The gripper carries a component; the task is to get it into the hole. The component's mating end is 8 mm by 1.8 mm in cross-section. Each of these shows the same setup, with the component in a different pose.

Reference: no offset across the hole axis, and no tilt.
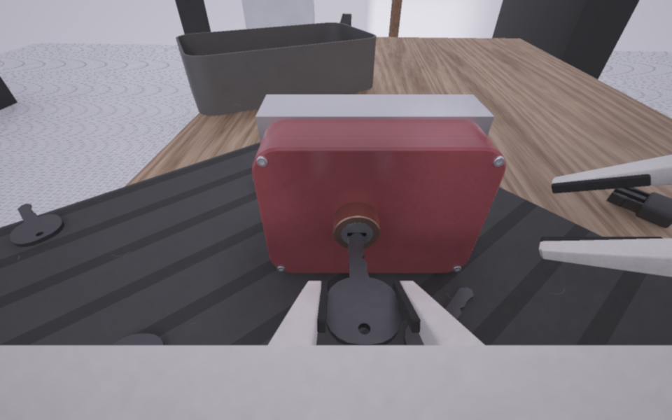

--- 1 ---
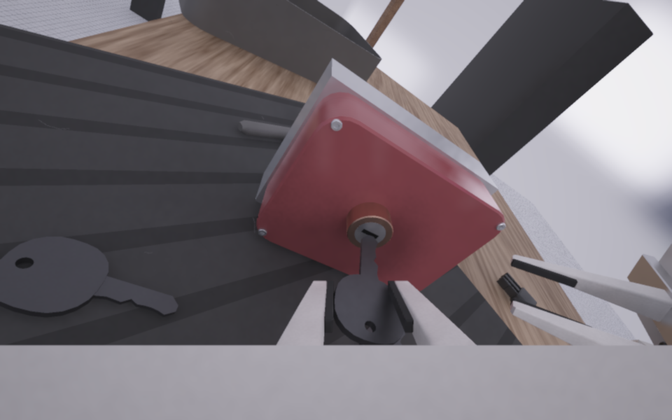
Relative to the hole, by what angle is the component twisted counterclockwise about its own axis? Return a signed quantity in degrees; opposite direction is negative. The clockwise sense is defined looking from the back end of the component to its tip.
14
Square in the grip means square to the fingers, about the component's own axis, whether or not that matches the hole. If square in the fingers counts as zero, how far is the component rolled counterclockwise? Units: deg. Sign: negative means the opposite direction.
-19
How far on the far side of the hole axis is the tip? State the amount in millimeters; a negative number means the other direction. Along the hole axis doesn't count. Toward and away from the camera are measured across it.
0
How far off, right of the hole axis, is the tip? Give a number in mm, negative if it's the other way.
0
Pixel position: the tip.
[370, 237]

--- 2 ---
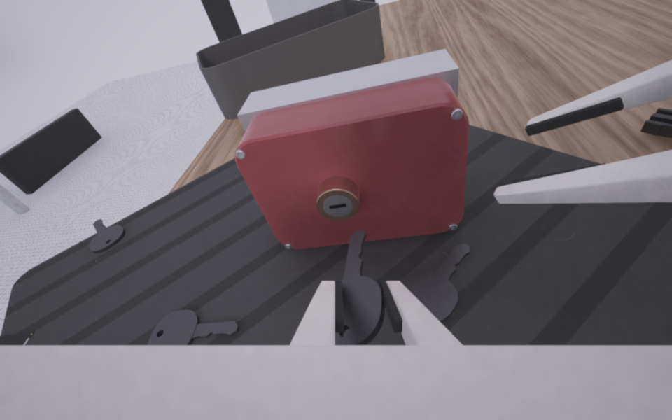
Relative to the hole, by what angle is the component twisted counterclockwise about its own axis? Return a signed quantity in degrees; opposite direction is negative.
18
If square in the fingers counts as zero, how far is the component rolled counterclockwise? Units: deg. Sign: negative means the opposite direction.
31
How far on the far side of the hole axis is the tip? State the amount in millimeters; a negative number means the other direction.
-1
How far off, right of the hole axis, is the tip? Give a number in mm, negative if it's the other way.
10
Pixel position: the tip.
[360, 231]

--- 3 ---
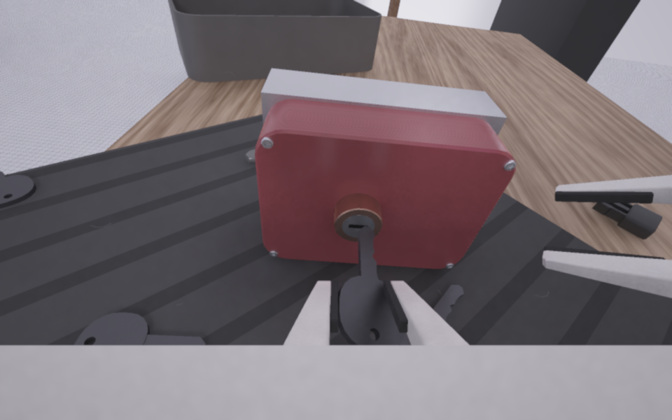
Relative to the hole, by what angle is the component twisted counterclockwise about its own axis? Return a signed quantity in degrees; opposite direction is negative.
-19
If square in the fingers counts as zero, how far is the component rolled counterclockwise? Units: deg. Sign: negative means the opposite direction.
-24
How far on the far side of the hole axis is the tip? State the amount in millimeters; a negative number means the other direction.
1
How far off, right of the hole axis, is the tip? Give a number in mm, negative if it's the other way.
4
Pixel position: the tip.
[366, 227]

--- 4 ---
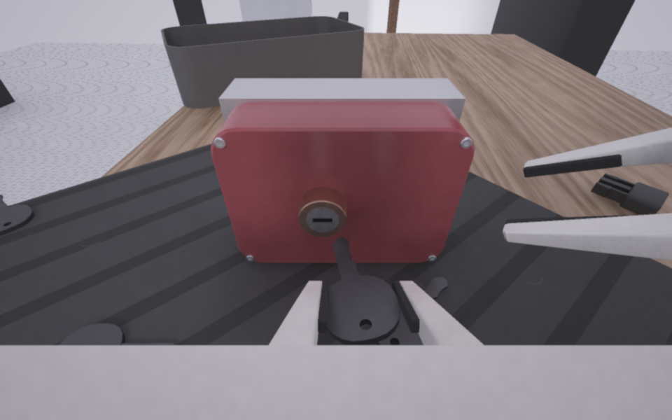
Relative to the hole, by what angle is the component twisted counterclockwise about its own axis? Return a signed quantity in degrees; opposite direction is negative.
6
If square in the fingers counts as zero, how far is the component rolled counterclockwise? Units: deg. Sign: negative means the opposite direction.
7
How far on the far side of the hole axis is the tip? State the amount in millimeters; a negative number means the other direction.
10
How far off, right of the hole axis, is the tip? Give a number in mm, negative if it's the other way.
8
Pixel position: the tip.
[340, 239]

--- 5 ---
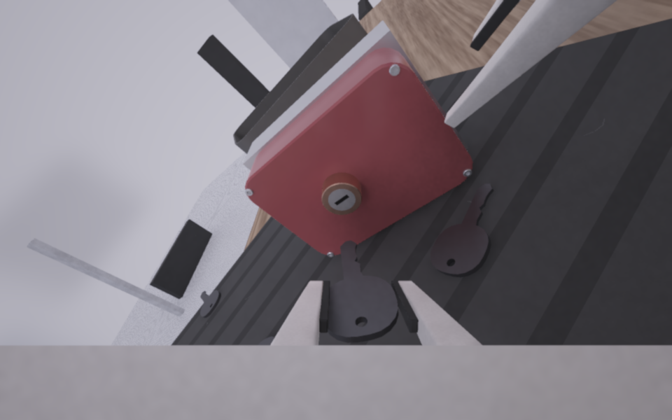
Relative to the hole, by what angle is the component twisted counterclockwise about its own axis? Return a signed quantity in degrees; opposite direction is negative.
-31
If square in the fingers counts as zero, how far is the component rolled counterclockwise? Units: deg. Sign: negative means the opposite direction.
11
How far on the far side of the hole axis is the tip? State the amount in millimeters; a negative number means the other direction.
3
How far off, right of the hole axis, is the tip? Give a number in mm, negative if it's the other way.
3
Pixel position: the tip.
[348, 242]

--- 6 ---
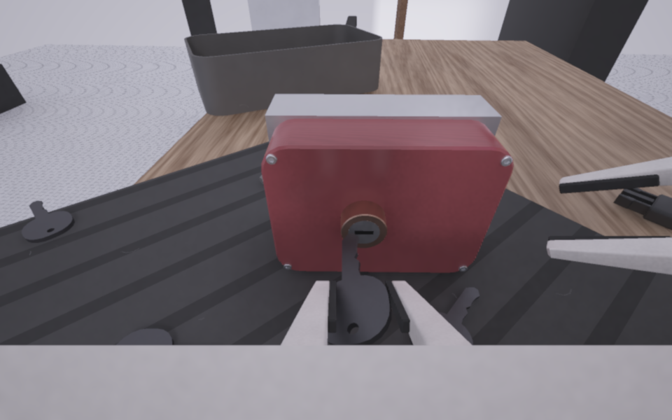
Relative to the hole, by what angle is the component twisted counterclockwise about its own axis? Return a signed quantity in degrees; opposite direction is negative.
21
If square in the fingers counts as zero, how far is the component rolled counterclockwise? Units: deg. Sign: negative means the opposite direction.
21
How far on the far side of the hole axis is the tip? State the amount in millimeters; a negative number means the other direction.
-1
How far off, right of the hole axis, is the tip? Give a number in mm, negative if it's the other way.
-6
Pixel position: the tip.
[351, 234]

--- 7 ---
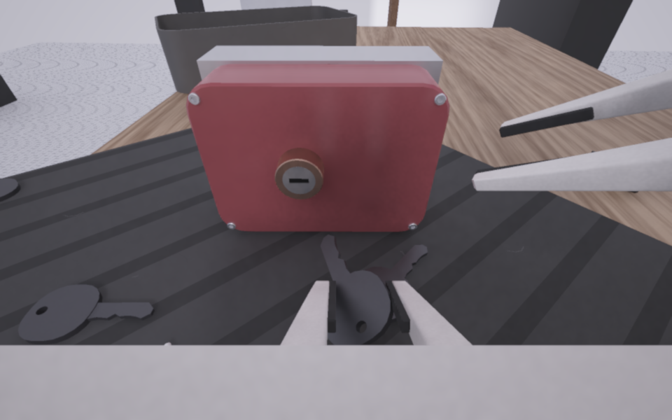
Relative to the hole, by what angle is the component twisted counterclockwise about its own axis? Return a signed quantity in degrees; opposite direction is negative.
32
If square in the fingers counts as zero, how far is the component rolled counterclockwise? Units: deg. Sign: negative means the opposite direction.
32
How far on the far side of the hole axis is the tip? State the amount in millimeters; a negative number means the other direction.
20
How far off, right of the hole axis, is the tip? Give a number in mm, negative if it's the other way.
14
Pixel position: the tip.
[327, 237]
